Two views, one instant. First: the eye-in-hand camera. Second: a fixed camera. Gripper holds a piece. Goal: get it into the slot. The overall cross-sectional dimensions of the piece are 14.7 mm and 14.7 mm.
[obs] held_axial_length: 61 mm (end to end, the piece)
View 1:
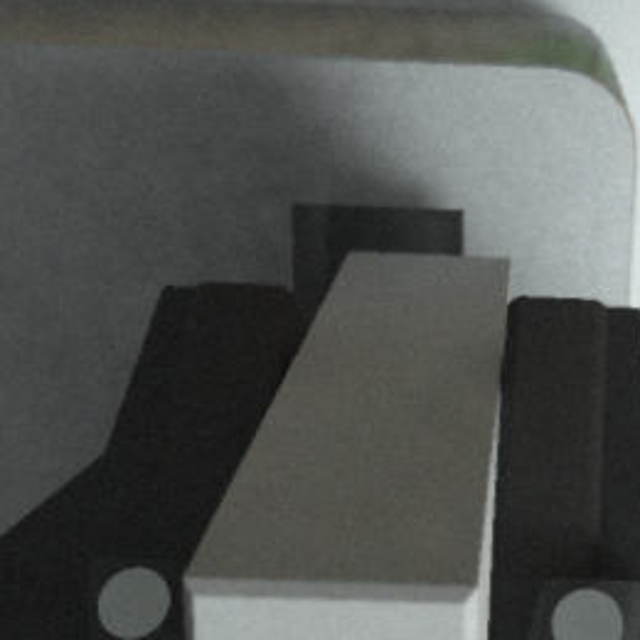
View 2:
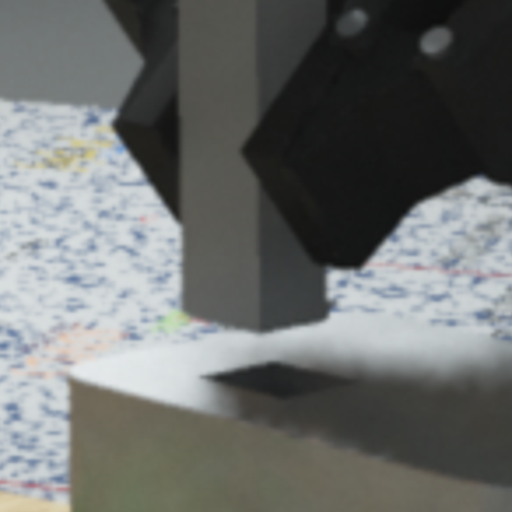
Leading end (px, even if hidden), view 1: (430, 328)
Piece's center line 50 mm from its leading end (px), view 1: (359, 604)
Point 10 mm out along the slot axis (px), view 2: (277, 308)
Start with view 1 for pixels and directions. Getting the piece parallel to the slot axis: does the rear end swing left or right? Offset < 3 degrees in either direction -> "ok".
ok
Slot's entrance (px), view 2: (278, 379)
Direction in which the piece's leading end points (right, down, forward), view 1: [-0.01, -0.31, 0.95]
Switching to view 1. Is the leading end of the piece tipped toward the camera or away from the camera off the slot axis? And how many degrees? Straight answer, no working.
0 degrees
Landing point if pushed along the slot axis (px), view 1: (435, 305)
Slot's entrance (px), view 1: (378, 288)
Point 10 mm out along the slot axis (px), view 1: (365, 320)
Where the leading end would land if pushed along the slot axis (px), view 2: (255, 370)
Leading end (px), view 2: (255, 320)
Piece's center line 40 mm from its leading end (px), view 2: (252, 41)
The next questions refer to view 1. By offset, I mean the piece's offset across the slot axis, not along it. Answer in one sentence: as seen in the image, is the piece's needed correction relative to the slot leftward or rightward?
Its needed correction is leftward.
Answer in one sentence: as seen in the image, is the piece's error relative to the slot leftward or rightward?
Its error is rightward.
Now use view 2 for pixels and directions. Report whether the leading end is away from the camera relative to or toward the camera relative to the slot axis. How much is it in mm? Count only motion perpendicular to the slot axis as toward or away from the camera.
Away, 5 mm
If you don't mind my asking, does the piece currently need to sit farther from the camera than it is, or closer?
closer
